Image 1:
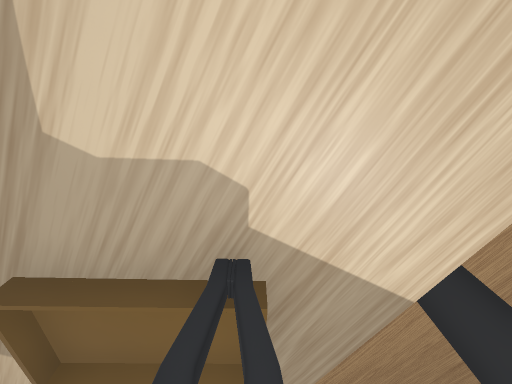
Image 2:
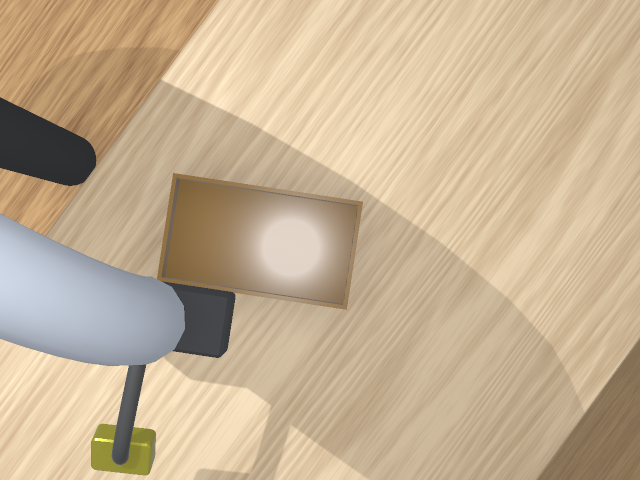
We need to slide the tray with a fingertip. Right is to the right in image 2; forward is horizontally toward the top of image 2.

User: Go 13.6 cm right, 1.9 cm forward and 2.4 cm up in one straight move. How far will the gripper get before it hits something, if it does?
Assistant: About 5.1 cm
